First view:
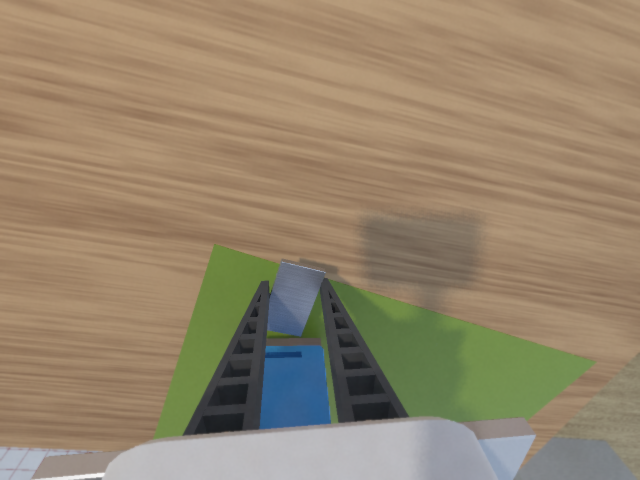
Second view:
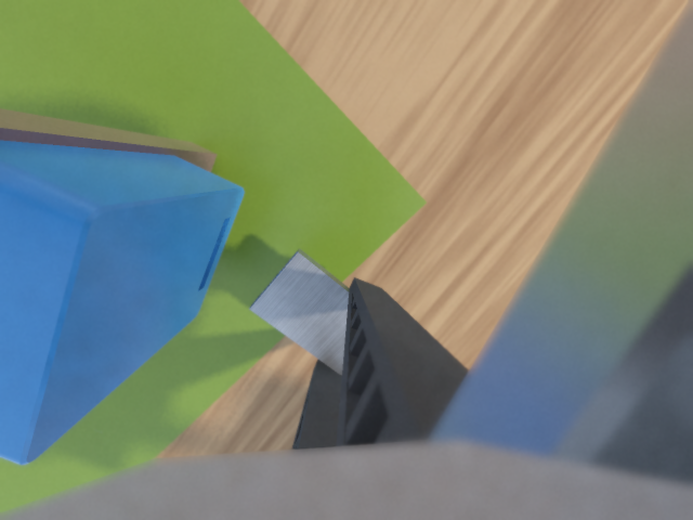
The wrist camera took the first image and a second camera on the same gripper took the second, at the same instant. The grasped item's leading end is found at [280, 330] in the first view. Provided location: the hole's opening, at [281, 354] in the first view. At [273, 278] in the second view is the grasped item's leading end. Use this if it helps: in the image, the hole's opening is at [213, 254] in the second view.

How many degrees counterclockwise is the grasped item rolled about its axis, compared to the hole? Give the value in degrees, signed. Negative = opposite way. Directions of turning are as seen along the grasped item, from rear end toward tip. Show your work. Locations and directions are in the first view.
Across its tip, its midline runs from [259, 326] to [300, 334]
Matched to the hole, that would run from [260, 326] to [300, 334]
So it's rolled about 1° counterclockwise
Answer: 1

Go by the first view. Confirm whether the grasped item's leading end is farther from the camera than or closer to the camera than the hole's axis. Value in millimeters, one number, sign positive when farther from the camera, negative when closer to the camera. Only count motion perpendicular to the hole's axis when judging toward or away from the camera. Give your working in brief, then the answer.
The first view: tip at [280, 330], hole at [281, 354]
The second view: tip at [273, 278], hole at [213, 254]
Let g be the gap along the axis, d the offset away from the first view's camera, and s the offset to the right in the first view
s ≈ -0.5 mm
In the first view it looks 12.7 mm out along the axis: 0.65 g + 0.76 d = 12.7
In the second view it looks 17.8 mm out along the axis: 0.96 g + 0.24 d + 0.11 s = 17.8
Solving: g = 18.3 mm, d = 1.0 mm
Answer: 1.0

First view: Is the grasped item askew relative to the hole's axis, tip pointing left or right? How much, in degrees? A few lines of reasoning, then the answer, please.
Tip at [280, 330]
30 mm back along its center line: [296, 286]
If it were straight, that would be at [280, 287]
The difference has a component of 16.0 px right
At about 1.96 px/mm, that's 16.0 / 1.96 = 8.2 mm
Its rear end leans asin(8.2 / 30) = 16° that way, so its tip points left
Answer: 16° left

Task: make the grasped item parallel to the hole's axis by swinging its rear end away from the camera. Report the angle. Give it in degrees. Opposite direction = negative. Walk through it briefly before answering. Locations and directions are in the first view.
If it were straight, the grasped item would be seen about 45° from end-on
It's seen about 50° from end-on
Its rear end leans 50 - 45 = 5° farther from the camera, so its tip points closer to the camera
Answer: -5
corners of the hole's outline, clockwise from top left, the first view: [261, 352], [301, 351], [301, 357], [260, 358]
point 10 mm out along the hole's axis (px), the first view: [281, 342]
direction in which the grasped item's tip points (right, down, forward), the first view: [-0.32, 0.87, 0.38]
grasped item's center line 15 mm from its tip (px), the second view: [313, 308]
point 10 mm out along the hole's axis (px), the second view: [246, 269]
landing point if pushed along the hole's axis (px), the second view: [215, 252]
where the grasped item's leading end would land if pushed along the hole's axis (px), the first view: [280, 353]
